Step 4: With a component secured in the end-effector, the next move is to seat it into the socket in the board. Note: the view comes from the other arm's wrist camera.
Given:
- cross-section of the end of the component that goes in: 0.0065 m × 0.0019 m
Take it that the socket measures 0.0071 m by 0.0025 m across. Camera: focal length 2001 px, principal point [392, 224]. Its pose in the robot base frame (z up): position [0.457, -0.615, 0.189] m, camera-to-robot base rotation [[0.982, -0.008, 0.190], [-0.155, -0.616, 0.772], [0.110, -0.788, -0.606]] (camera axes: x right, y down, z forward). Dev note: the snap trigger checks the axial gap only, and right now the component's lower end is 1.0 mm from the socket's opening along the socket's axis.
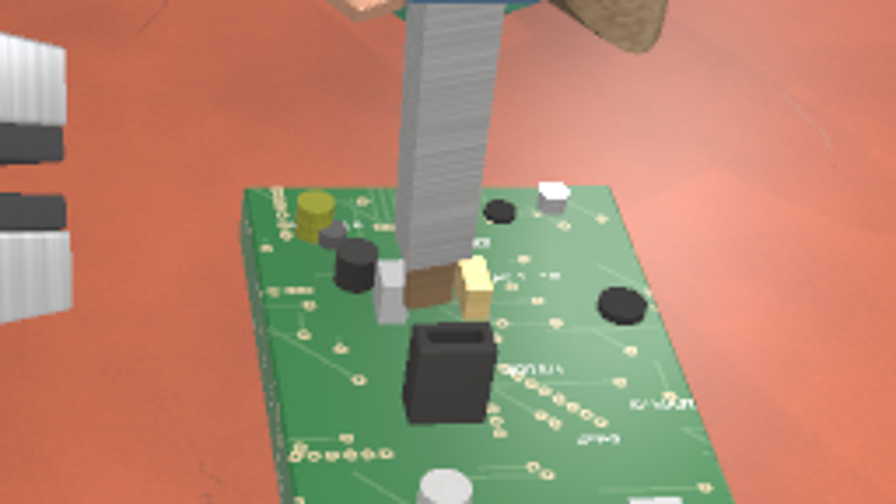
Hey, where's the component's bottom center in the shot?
[427, 301]
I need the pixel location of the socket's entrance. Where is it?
[455, 335]
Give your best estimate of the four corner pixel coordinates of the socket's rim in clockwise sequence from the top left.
[427, 329], [480, 328], [484, 340], [430, 342]
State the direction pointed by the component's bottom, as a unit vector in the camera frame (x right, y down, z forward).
[-0.04, 0.62, 0.79]
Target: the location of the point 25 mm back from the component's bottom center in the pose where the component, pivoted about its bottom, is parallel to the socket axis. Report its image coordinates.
[452, 144]
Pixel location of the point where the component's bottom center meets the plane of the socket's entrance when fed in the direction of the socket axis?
[426, 306]
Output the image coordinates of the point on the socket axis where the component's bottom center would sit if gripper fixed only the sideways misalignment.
[456, 329]
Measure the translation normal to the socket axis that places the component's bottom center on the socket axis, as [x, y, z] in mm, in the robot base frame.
[2.8, -5.6, 0.0]
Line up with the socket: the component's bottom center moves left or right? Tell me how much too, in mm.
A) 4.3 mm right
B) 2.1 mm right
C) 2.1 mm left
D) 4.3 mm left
A
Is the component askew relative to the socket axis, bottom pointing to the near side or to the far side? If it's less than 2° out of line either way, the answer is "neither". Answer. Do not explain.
Far side
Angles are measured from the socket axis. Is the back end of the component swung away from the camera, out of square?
No
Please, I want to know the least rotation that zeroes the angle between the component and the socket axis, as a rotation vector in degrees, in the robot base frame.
[-14, 6, 0]
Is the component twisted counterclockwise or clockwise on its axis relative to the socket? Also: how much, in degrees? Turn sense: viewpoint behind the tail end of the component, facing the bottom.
Counterclockwise, 7°
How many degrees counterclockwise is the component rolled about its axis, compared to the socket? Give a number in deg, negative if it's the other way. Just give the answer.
7
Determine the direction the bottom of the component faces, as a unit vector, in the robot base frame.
[0.10, 0.23, -0.97]
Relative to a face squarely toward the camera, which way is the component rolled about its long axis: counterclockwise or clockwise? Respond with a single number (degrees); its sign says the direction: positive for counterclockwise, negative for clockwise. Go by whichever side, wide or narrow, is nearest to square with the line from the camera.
19
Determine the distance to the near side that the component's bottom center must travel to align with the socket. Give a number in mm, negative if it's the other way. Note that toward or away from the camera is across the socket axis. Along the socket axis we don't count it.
4.6
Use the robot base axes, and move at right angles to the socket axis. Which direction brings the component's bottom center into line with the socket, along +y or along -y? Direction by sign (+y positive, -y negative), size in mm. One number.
-5.6
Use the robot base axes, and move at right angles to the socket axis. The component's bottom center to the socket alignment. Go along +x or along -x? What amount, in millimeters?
+x, 2.8 mm
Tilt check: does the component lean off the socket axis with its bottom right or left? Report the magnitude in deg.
Right, 2°
